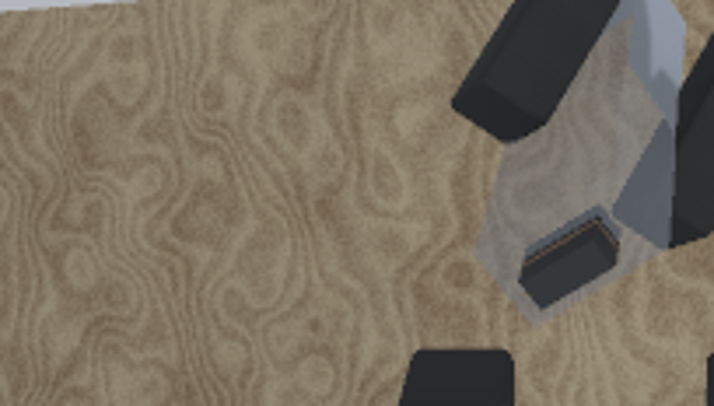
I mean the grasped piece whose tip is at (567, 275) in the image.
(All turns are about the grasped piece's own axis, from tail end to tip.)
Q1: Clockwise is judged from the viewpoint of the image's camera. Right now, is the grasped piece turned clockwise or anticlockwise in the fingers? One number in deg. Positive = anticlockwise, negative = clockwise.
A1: -19
